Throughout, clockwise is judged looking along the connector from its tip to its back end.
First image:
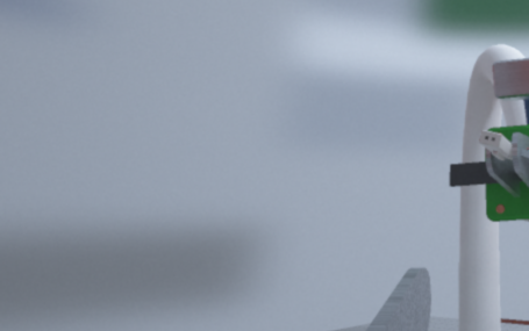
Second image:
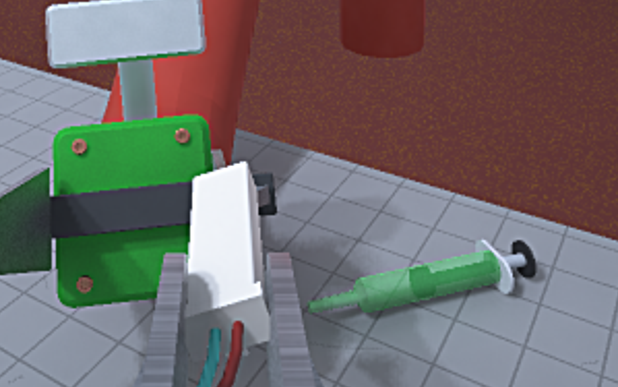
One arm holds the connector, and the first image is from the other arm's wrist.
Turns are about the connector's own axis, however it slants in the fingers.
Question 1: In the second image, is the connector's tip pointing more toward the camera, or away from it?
Away
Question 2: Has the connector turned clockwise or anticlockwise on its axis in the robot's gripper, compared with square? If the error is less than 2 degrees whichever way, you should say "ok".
Clockwise
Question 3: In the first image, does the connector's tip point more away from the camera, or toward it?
Toward
